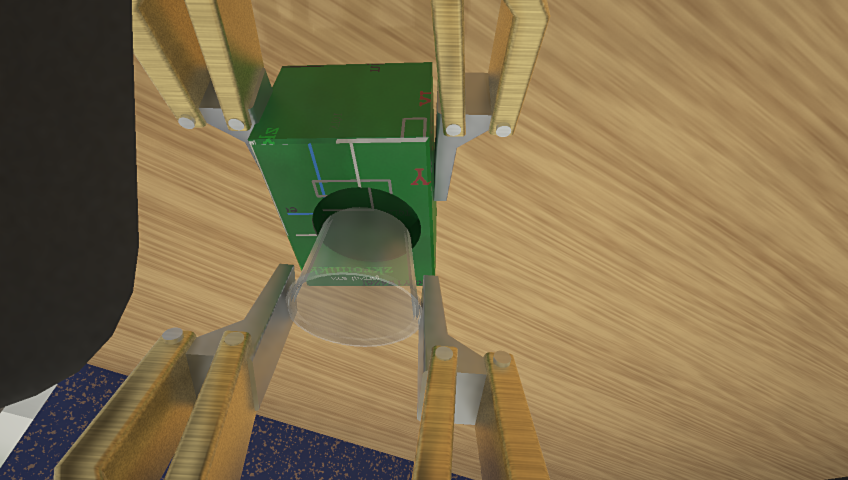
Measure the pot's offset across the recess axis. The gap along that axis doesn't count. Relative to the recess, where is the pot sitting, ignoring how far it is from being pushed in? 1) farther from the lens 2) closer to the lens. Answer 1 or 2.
1
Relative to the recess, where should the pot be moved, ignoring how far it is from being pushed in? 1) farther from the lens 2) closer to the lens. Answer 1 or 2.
2
